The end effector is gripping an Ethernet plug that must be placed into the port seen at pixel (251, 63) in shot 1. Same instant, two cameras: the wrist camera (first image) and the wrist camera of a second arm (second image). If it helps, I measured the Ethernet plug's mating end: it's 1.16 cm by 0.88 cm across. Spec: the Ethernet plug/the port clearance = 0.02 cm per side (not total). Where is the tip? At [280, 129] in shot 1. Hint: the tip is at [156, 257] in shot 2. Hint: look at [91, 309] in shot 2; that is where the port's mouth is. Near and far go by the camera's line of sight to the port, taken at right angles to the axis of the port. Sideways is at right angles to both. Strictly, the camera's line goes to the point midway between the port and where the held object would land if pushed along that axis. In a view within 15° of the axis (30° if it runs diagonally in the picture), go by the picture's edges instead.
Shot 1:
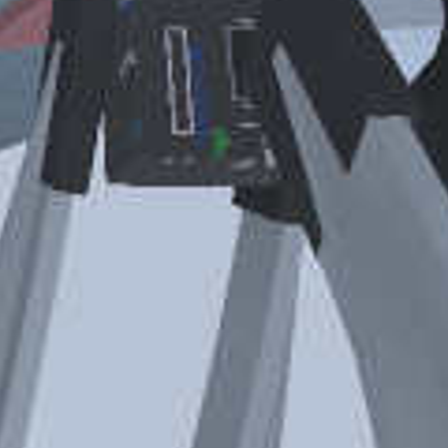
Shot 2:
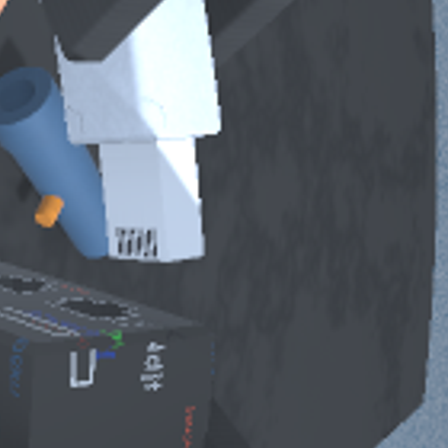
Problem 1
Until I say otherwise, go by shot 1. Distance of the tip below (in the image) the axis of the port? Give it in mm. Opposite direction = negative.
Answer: 14.0
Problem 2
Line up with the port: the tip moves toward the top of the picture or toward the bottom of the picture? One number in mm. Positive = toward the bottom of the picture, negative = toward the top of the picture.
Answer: -14.0
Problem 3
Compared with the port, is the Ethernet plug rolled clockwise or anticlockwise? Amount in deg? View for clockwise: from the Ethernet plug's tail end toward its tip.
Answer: 3 deg anticlockwise
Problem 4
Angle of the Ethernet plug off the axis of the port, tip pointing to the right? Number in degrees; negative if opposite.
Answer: 3
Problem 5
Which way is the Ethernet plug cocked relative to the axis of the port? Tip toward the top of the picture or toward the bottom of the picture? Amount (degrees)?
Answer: 6 deg down
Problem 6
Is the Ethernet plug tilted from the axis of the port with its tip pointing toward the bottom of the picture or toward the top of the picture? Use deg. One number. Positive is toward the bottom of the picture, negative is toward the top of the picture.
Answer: 6
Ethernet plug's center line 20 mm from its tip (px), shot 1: [321, 73]
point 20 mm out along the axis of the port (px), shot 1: [296, 17]
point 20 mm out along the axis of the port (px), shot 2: [93, 165]
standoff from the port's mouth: 9.5 mm
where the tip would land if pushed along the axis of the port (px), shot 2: [153, 329]
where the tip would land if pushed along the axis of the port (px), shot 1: [258, 147]
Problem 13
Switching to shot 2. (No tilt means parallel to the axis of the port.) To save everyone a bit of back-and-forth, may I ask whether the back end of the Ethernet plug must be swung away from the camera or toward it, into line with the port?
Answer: Toward
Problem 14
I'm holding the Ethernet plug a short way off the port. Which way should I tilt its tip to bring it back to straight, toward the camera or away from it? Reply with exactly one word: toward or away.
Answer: away
